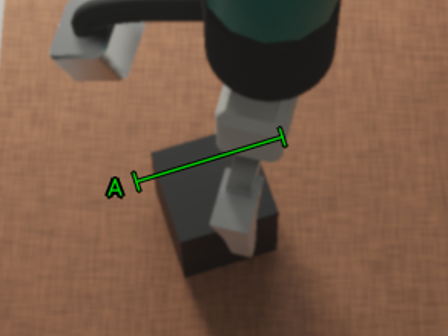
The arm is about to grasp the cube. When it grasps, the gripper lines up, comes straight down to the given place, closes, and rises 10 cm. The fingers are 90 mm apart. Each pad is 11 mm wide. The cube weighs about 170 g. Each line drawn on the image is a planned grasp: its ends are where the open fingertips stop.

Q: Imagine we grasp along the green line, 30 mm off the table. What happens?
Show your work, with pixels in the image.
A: Open fingertips: (136, 181) and (282, 136)
Way in: clear.
The fingers overlap it by 28 mm from their tips.
Width at the pads: 57 mm
Once gripped, the pads press on it head-on.
Weight: about 170 g
Center of mass: (215, 202), 27 mm horizontally from the middle of where it's gripped
The pads can hold that.
Answer: It's held firmly, and lifts cleanly.
